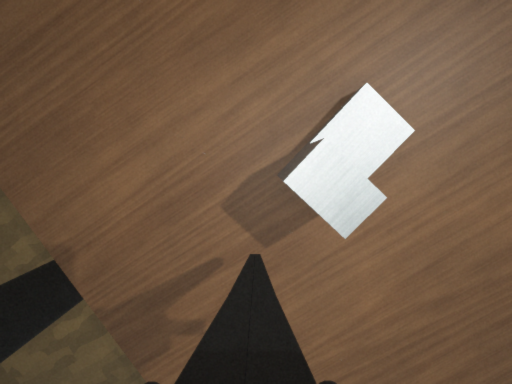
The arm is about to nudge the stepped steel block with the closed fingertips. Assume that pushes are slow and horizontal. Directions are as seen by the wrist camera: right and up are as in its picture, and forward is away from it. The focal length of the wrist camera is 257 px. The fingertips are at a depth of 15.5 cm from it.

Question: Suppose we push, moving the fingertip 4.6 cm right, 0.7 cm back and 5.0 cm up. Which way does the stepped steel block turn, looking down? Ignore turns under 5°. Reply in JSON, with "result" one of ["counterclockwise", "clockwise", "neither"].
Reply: {"result": "neither"}
